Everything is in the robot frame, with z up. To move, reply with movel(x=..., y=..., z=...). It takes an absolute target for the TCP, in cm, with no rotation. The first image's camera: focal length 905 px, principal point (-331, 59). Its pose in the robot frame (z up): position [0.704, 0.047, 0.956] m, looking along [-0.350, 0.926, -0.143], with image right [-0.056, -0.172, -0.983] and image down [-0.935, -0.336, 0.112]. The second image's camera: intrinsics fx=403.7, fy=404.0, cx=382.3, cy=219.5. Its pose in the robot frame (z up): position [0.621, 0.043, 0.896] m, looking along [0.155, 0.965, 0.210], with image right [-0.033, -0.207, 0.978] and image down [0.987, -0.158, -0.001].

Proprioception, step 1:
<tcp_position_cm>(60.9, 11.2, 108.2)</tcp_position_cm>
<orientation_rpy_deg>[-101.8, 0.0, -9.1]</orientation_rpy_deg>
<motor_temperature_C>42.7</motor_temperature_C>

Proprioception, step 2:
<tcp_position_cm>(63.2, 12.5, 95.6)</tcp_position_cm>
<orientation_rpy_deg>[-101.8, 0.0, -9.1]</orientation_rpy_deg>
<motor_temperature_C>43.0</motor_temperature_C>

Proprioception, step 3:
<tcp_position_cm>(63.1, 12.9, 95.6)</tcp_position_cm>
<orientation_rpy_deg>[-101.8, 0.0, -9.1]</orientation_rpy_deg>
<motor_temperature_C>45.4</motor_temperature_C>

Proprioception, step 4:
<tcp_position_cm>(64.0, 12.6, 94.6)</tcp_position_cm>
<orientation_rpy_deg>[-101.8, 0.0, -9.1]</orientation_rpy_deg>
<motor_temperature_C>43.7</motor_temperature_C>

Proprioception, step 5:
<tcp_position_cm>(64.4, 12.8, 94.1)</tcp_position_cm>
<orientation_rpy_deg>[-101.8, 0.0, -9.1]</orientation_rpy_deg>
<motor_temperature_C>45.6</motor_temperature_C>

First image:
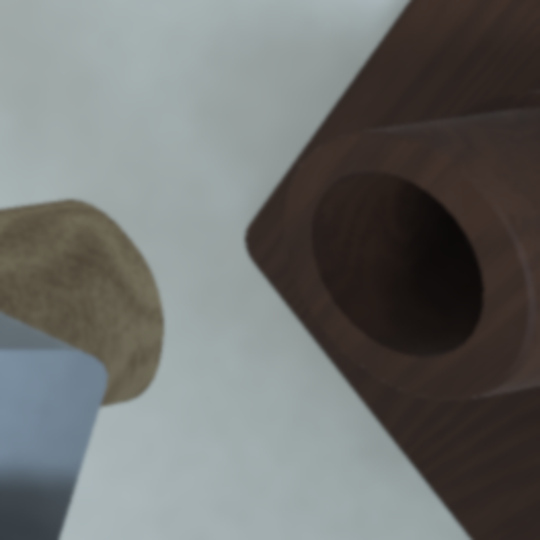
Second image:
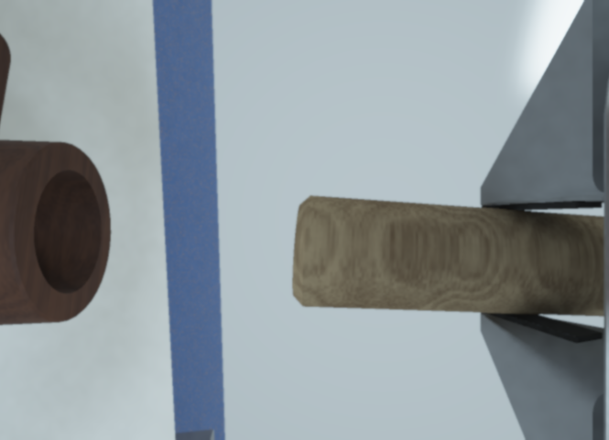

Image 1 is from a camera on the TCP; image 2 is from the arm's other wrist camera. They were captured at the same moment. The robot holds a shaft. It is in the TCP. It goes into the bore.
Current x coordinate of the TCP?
64.4
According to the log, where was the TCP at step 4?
(64.0, 12.6, 94.6)
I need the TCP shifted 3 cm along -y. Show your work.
Now at (64.4, 12.8, 94.1)
Move by (0.0, -3.0, 0.0)
x: 64.4 + 0.0 = 64.4
y: 12.8 - 3.0 = 9.8
z: 94.1 + 0.0 = 94.1
So: movel(x=64.4, y=9.8, z=94.1)
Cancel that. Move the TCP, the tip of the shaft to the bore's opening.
movel(x=64.0, y=13.0, z=90.1)
